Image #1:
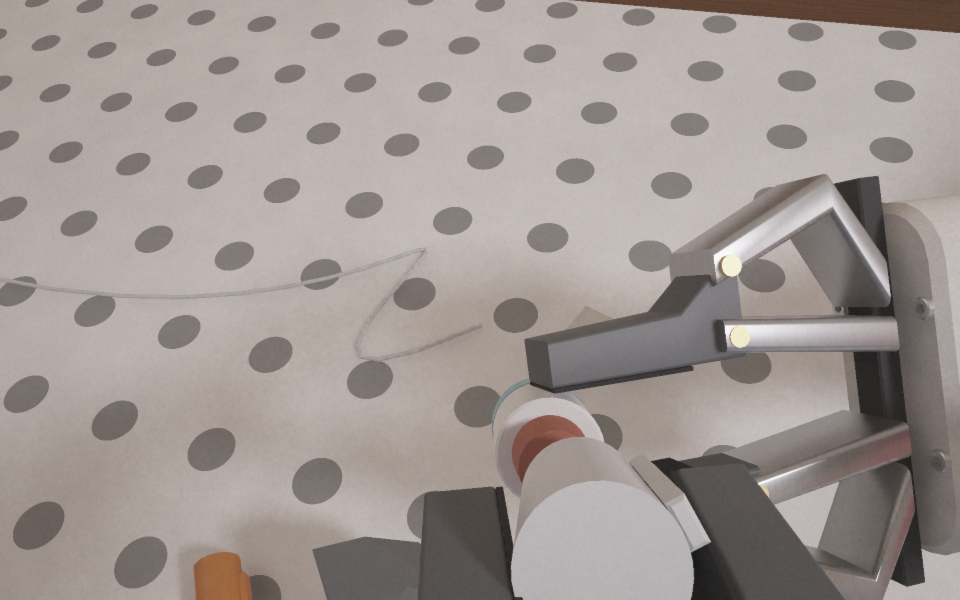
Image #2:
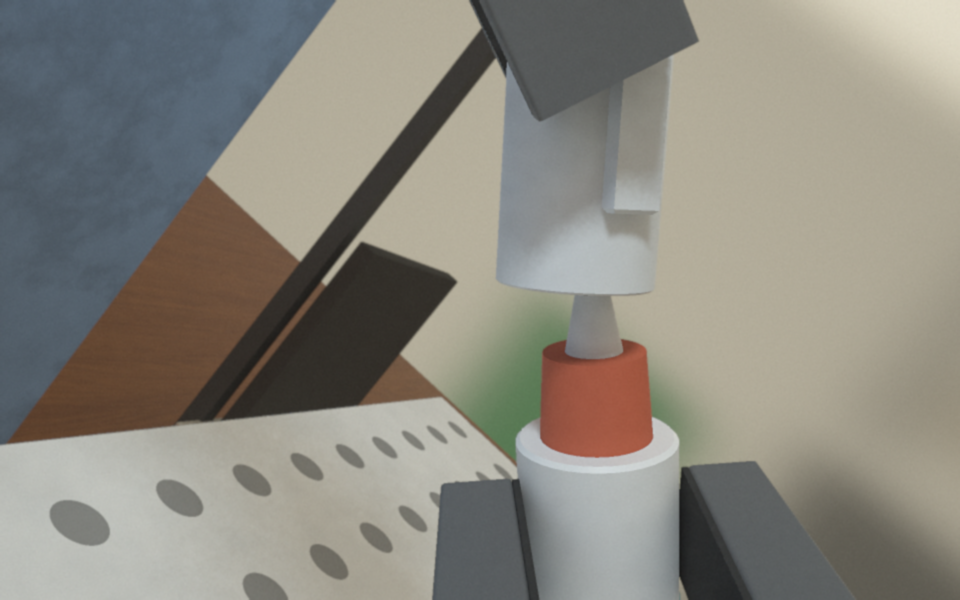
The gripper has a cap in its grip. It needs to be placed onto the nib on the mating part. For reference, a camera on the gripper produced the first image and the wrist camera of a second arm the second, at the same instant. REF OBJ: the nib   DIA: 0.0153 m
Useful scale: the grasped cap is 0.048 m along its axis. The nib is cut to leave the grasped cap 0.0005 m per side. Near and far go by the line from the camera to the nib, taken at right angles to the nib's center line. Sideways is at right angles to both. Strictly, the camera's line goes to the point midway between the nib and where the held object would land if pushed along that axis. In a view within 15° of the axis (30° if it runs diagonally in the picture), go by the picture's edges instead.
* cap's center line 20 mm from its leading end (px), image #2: (585,123)
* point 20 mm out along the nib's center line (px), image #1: (573,513)
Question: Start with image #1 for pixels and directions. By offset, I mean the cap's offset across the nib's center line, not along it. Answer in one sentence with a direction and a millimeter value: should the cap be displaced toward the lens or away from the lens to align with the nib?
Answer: It should be displaced 3.5 mm toward the lens.
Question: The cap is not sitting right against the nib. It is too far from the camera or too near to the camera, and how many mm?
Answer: Too far from the camera, by 3.5 mm.
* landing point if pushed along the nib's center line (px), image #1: (578,493)
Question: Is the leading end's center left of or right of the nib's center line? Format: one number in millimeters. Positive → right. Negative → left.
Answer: 2.0
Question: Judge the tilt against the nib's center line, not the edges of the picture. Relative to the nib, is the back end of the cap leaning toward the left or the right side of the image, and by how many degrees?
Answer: Toward the left side, 1.7 degrees
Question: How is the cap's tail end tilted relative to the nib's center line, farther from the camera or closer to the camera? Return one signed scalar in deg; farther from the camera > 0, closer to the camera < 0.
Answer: -6.8
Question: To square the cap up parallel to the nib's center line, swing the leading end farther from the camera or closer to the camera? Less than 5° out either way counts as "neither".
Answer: closer
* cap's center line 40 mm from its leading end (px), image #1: (596,554)
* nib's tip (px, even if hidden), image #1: (560,478)
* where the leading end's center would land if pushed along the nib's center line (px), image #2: (574,298)
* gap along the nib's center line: 1.8 mm
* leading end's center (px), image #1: (579,495)
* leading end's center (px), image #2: (574,284)
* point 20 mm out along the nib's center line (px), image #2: (588,136)
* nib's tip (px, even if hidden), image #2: (592,292)
